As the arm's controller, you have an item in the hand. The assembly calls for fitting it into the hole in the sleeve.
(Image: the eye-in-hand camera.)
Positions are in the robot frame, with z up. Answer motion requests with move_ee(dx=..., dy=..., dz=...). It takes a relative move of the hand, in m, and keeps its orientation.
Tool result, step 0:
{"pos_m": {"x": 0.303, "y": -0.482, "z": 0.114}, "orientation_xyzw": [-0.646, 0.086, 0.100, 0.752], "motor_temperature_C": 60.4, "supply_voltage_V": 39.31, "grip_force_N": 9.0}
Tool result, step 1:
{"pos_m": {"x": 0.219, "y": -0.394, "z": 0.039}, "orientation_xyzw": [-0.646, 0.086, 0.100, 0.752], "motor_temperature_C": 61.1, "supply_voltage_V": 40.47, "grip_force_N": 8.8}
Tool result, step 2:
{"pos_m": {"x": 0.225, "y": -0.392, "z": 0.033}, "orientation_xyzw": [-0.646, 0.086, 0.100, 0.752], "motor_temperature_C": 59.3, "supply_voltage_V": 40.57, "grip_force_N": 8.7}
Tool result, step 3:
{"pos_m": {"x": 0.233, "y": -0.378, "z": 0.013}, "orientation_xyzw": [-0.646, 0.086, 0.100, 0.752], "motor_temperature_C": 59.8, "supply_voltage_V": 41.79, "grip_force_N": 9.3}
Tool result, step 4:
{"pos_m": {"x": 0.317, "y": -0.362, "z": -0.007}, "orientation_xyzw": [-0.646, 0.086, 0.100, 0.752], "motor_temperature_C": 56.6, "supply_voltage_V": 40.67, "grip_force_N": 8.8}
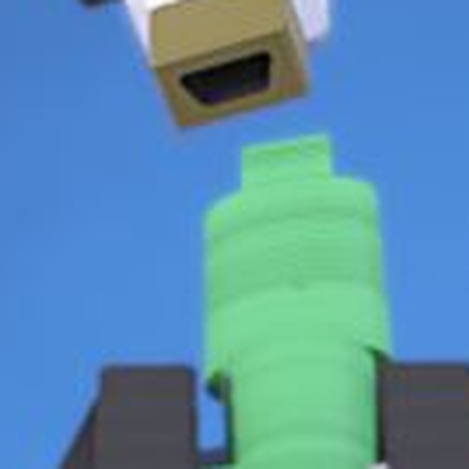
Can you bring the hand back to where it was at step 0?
move_ee(dx=-0.014, dy=-0.120, dz=0.121)
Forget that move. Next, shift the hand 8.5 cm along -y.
move_ee(dx=0.000, dy=-0.085, dz=0.000)
